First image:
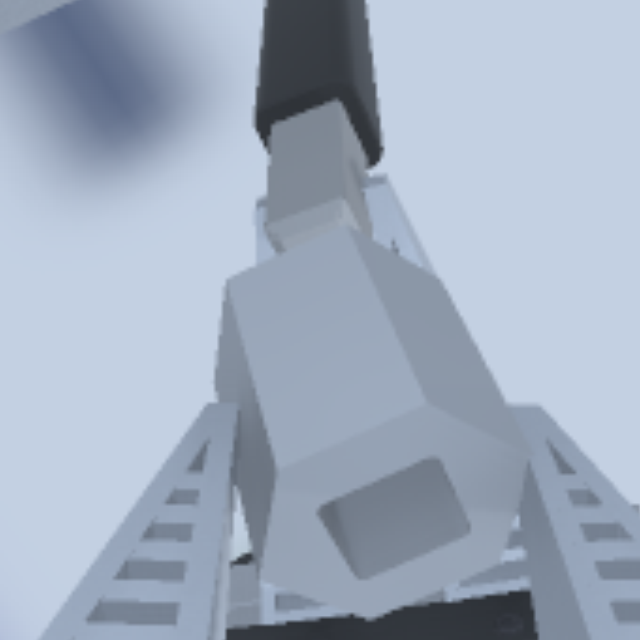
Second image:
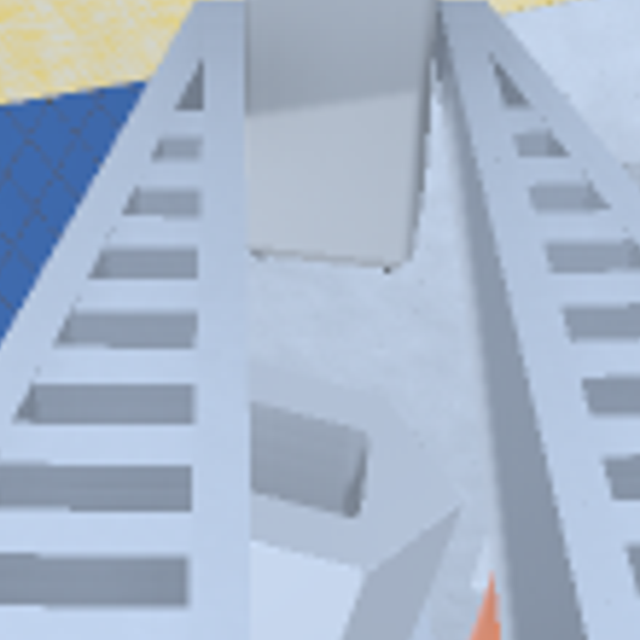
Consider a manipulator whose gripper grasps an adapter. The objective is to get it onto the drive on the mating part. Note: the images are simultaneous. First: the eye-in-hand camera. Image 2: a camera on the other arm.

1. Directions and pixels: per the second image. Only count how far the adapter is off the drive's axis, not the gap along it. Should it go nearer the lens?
Yes
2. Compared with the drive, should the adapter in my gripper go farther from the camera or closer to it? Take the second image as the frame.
It should go closer to the camera.
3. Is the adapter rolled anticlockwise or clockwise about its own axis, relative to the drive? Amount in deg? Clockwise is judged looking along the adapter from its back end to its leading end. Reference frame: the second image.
1° clockwise
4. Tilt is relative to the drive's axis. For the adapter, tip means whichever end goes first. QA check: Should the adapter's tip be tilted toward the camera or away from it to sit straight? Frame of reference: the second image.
The tip should be tilted 3° toward the camera.
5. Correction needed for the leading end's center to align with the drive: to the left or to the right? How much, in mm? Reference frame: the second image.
2.2 mm right
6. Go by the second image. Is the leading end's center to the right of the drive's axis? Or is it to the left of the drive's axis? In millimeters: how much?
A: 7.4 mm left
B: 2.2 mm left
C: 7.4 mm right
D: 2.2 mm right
B
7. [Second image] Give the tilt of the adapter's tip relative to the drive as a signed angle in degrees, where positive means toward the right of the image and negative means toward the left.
+12°
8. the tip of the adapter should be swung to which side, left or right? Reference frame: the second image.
left
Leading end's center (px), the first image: [326, 330]
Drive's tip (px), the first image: [320, 253]
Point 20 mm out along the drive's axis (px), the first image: [321, 339]
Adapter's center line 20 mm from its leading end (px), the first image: [365, 437]
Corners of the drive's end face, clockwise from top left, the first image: [271, 237], [340, 212], [368, 269], [301, 293]
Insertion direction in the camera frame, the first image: [0.04, -0.55, 0.83]
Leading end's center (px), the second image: [290, 455]
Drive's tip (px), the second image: [332, 232]
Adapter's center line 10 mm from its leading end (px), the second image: [261, 543]
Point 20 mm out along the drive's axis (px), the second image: [318, 441]
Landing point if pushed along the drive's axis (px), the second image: [304, 195]
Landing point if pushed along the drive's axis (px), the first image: [324, 220]
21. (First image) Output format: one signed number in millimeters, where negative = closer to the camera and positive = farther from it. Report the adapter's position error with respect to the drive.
-5.6
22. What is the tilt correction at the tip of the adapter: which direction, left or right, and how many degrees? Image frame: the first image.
Right, 12°
